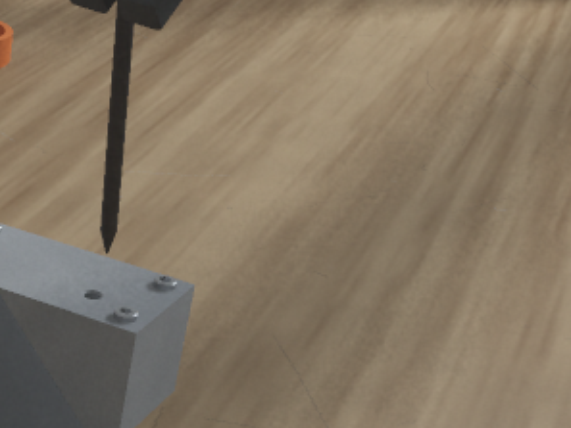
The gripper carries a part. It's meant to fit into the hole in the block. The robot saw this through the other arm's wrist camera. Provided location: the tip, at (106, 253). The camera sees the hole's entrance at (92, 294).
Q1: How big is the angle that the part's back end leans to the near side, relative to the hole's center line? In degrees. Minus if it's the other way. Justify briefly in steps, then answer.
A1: If it were straight, the part would be seen about 66° from end-on
It's seen about 62° from end-on
Its back end leans 66 - 62 = 4° to the near side, so its tip points to the far side
Answer: 4
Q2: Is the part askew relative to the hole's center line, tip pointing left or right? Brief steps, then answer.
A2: Tip at (106, 253)
30 mm back along its center line: (117, 123)
If it were straight, that would be at (127, 120)
The difference has a component of 9.8 px left
At about 4.83 px/mm, that's 9.8 / 4.83 = 2.0 mm
Its back end leans asin(2.0 / 30) = 4° that way, so its tip points right
Answer: right
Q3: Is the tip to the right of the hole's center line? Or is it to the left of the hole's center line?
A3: right
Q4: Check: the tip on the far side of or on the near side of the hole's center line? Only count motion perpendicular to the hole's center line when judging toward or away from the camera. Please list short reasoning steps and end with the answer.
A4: Tip at (106, 253), hole at (92, 294)
Gap along the axis ≈ 14.9 mm
Pushed straight in, it lands at (97, 313)
Its miss has a component of 18.5 px to the near side
Scale that way ≈ 1.91 px/mm
Offset = 18.5 / 1.91 = 9.7 mm
Answer: near side
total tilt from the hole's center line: 6°
